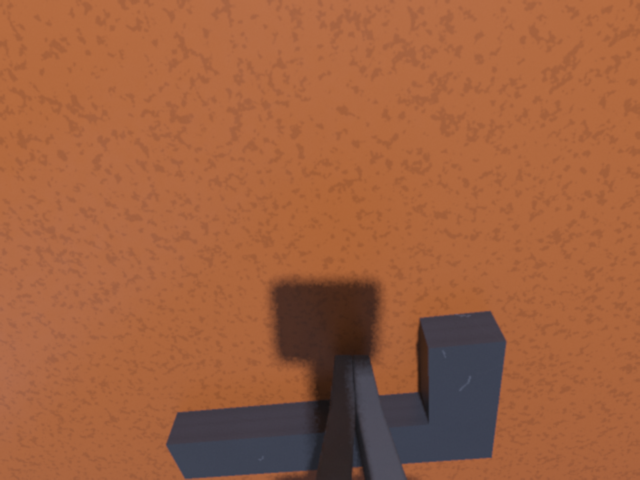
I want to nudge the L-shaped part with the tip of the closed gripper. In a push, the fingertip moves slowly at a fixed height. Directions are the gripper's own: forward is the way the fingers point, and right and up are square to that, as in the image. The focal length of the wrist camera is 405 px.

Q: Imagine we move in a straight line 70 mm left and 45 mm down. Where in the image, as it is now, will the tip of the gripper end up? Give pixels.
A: (172, 441)

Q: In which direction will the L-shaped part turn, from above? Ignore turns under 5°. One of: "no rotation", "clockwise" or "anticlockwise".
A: anticlockwise
